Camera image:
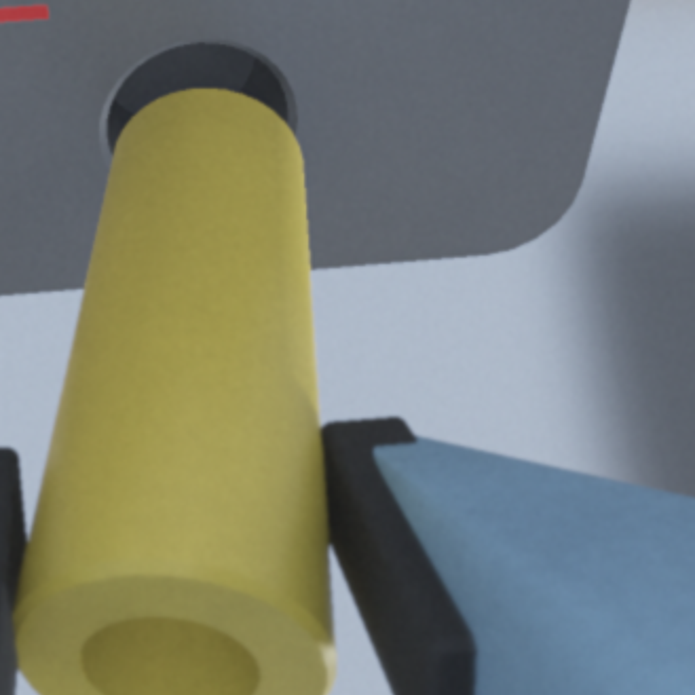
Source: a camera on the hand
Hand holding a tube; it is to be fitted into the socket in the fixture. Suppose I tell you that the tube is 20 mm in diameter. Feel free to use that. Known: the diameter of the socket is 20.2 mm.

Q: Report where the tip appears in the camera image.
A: [206, 172]
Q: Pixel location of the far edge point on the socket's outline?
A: [218, 201]
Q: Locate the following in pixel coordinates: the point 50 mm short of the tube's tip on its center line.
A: [174, 601]
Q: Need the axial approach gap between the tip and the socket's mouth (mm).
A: 6.3 mm
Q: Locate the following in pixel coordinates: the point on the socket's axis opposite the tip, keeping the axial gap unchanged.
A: [207, 160]
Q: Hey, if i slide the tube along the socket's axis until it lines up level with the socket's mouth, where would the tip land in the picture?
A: [198, 141]
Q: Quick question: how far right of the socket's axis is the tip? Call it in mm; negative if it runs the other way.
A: -0.4
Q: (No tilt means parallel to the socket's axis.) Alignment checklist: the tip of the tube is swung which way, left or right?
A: right
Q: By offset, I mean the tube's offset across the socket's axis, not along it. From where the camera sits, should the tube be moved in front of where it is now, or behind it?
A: in front
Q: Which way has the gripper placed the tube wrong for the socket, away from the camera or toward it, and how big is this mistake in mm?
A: Away from the camera, 1.4 mm.
